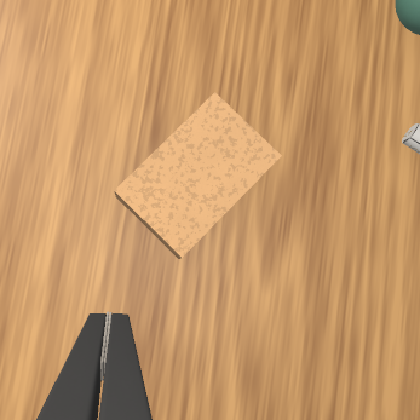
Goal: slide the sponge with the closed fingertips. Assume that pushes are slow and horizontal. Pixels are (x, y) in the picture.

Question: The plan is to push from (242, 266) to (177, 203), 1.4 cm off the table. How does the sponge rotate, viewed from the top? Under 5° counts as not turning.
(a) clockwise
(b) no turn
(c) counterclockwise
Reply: a
